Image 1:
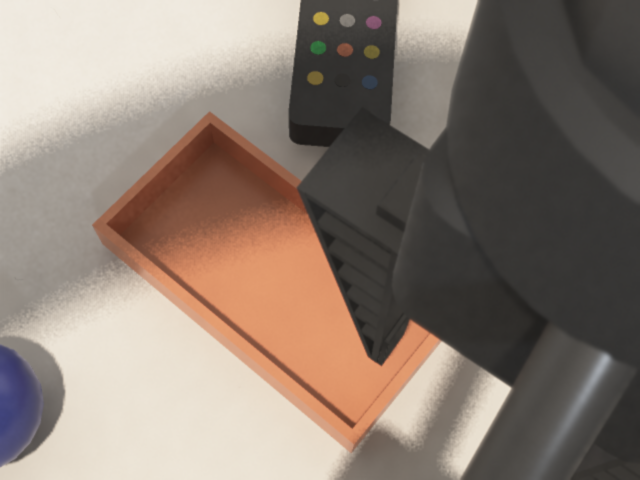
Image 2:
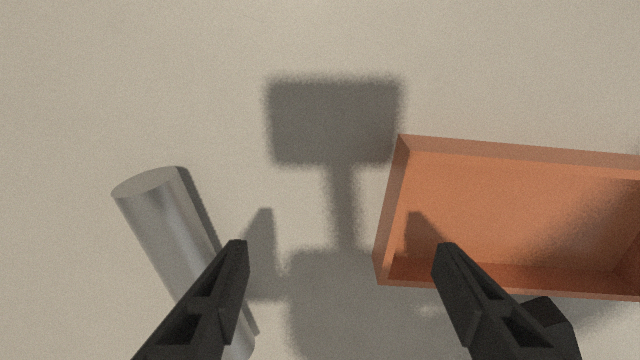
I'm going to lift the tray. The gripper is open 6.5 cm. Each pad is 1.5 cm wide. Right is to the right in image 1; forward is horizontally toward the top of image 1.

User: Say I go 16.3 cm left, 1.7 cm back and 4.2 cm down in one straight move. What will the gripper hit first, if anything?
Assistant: The ball
